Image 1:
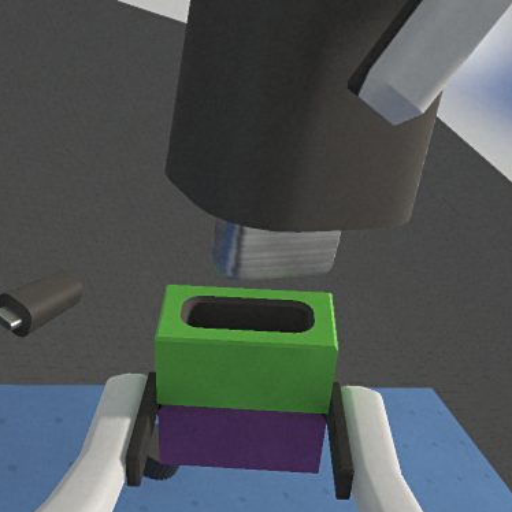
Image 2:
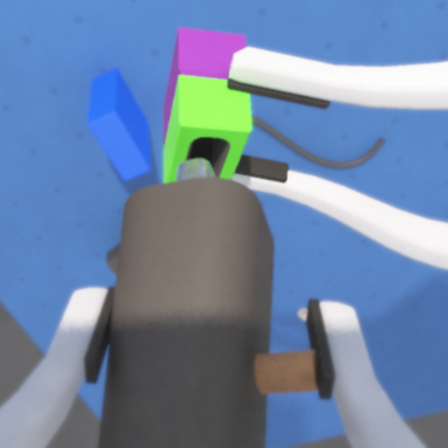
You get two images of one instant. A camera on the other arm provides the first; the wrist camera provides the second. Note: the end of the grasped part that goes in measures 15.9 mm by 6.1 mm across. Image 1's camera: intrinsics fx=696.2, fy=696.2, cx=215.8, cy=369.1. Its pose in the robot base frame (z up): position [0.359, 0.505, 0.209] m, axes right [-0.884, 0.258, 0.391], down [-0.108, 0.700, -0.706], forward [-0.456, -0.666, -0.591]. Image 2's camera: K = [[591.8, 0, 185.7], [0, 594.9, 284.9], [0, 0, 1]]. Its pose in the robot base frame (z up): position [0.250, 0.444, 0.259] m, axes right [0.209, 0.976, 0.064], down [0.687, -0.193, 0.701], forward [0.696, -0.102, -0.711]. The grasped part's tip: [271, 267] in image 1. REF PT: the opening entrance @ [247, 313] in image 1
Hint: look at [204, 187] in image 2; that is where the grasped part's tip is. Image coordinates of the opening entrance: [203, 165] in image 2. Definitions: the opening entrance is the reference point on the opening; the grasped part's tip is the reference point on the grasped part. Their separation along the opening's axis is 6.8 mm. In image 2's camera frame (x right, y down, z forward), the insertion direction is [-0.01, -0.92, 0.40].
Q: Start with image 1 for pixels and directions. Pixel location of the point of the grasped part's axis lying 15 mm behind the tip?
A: [295, 147]

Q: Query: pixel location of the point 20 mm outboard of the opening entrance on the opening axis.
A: [255, 166]

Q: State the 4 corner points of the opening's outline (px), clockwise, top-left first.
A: [188, 297], [308, 303], [310, 330], [183, 324]

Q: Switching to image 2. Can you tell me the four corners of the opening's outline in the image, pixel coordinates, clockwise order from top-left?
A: [195, 137], [229, 141], [211, 189], [181, 187]

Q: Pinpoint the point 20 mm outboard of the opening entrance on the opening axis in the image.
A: [206, 259]

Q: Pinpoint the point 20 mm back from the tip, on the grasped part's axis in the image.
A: [197, 280]

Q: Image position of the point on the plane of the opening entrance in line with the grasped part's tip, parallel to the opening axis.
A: [203, 156]

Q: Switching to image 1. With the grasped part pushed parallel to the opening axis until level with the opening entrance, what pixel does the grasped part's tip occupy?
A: [268, 312]

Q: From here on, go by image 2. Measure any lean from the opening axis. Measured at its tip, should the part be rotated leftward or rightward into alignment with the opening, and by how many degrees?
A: Leftward, 5°

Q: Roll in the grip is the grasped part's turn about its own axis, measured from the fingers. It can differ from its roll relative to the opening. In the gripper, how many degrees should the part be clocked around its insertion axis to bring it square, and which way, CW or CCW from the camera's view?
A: 18° CW

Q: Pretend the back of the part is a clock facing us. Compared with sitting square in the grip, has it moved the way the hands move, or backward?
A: It has moved backward, 18°.

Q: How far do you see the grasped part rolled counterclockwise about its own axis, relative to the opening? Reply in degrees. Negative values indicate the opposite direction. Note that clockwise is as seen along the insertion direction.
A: +28

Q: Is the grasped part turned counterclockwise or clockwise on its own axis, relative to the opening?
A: counterclockwise

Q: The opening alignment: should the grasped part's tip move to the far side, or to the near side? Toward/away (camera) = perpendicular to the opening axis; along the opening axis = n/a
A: far side

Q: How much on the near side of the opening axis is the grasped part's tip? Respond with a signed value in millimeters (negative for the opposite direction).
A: +2.8

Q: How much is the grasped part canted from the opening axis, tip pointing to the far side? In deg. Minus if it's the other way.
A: +8

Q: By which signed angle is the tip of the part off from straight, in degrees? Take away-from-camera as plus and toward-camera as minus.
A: +8°

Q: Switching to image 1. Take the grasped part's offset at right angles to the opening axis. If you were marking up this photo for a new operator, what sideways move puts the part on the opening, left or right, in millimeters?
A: Left, 2.7 mm

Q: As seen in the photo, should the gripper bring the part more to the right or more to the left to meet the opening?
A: It should bring it more to the left.

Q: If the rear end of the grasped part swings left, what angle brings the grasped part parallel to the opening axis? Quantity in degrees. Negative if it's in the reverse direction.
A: +6

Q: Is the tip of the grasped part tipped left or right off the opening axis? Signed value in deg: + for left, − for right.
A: +6

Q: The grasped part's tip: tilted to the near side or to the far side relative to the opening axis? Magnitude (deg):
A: 6° to the near side

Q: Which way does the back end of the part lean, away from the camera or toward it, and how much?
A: Away from the camera, 6 degrees.
